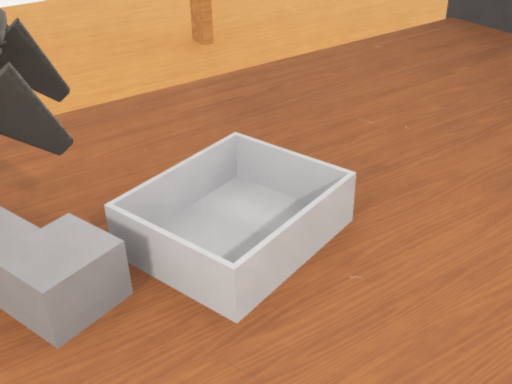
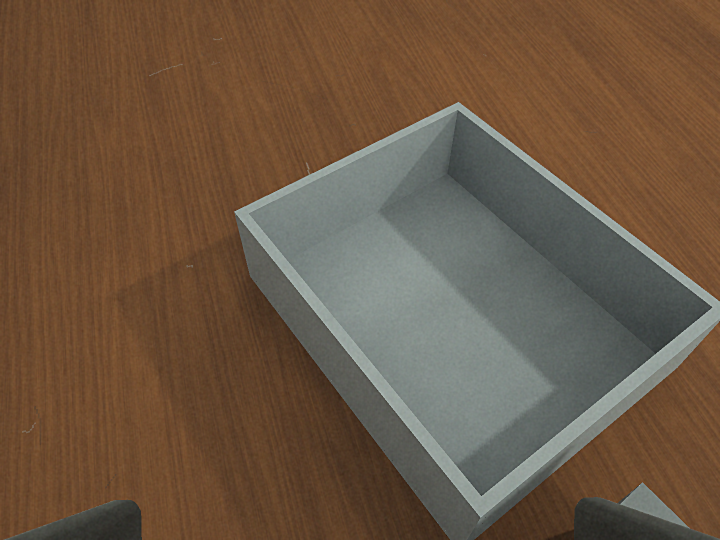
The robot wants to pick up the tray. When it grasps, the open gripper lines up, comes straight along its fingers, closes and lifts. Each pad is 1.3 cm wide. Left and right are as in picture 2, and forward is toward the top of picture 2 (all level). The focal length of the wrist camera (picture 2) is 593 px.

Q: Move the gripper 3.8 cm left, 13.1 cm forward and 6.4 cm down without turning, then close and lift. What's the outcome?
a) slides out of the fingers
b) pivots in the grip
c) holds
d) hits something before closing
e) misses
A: c

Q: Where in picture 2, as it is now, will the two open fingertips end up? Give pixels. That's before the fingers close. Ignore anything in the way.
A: [165, 225] and [363, 225]

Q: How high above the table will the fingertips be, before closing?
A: 2.8 cm

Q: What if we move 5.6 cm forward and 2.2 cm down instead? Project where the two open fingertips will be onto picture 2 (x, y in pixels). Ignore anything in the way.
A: [211, 332] and [505, 331]

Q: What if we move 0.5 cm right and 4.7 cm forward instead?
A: [208, 316] and [553, 315]

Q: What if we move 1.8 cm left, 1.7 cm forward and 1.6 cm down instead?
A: [98, 470] and [456, 468]

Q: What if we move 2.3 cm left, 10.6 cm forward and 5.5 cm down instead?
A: [185, 260] and [404, 260]

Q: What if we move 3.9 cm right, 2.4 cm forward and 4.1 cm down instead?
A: [353, 474] and [656, 473]

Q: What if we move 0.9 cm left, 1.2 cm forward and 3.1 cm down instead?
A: [151, 508] and [486, 506]
